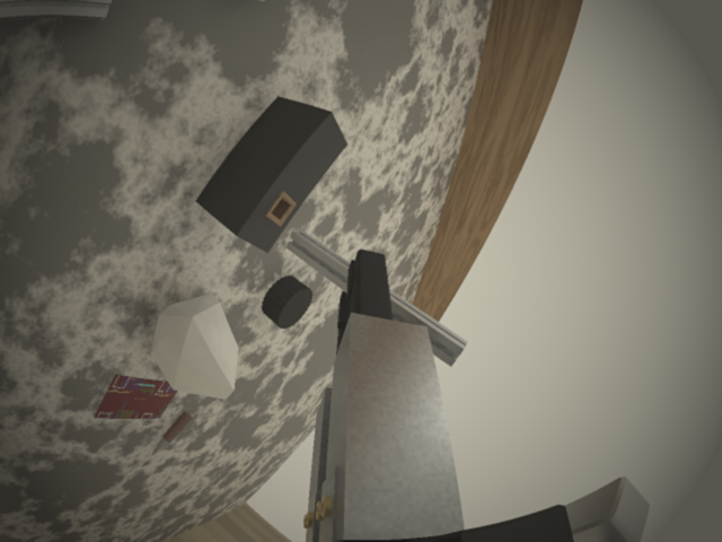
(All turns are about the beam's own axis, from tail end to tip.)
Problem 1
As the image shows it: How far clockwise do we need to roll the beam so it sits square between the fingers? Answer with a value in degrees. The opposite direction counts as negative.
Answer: -17

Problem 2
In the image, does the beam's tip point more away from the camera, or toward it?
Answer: away

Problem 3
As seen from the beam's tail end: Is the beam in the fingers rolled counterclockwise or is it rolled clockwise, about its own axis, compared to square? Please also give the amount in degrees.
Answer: clockwise, 17°
